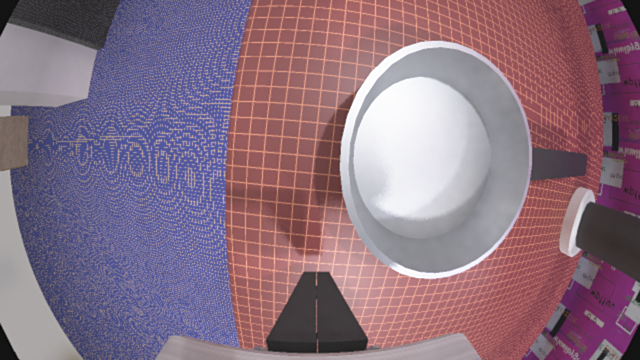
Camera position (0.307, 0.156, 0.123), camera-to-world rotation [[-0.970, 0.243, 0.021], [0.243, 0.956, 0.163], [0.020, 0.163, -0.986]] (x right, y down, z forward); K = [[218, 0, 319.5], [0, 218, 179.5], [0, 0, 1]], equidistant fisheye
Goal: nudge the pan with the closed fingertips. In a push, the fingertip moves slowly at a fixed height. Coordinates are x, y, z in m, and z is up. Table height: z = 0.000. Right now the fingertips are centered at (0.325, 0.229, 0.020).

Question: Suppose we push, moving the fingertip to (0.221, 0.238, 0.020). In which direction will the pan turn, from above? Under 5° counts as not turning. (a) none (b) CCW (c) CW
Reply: b
